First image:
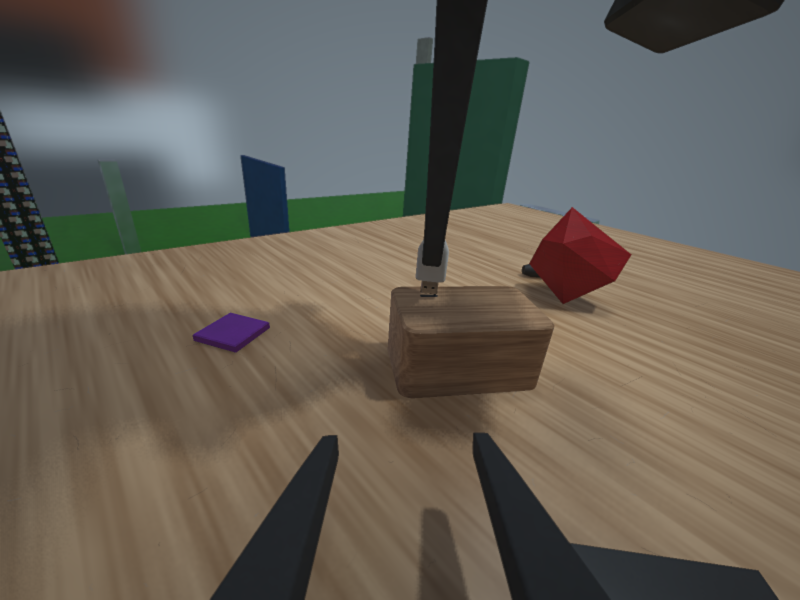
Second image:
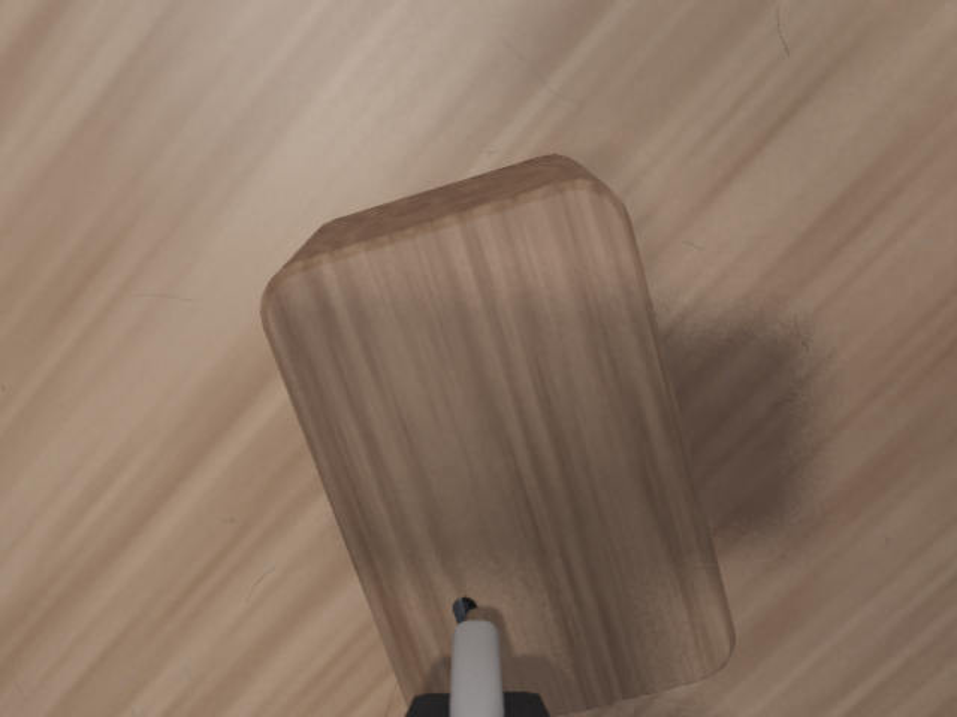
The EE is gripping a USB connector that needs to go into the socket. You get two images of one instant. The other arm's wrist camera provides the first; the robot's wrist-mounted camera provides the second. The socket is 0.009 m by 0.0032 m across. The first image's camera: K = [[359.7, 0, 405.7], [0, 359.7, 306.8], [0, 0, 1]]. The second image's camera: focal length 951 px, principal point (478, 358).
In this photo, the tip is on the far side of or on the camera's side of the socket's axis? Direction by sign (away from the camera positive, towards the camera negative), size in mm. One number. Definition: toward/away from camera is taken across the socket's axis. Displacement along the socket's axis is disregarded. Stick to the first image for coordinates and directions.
-0.6
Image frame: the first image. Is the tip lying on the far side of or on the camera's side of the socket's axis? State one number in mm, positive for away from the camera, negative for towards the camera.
-0.6
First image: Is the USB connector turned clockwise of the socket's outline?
Yes.
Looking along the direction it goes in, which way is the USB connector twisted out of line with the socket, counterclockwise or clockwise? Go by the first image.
It's twisted 16.0° clockwise out of line.
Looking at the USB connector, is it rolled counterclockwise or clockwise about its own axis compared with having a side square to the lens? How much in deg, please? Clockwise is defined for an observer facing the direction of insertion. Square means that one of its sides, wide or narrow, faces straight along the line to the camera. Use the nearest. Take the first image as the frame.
Can't tell exactly from this view: somewhere between 22.0° clockwise and 6.0° counterclockwise. I'd look again from closer, or from another side.
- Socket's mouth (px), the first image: (428, 295)
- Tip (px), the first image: (428, 292)
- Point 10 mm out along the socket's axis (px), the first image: (431, 276)
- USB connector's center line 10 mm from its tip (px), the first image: (430, 273)
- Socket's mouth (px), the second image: (471, 626)
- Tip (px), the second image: (475, 636)
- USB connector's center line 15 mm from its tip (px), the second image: (476, 711)
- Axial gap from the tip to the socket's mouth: 1.8 mm
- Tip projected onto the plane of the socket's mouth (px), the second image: (475, 628)
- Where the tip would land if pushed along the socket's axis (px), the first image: (428, 296)
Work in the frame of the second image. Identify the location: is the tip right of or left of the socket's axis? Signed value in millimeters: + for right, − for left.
0.6
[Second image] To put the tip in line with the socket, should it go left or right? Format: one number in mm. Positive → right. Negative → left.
-0.6
